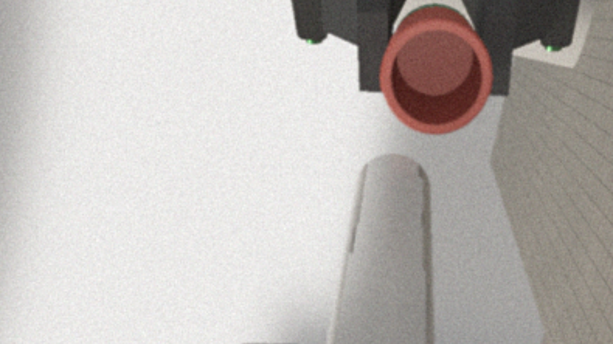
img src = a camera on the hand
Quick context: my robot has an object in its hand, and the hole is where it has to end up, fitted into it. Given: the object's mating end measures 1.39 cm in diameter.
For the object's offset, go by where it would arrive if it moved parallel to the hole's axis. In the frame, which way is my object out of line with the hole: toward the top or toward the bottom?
bottom

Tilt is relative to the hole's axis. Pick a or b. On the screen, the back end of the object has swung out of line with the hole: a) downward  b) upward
a

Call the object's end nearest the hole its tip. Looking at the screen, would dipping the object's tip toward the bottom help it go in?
Yes

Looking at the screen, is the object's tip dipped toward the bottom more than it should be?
No

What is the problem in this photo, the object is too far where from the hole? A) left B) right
A
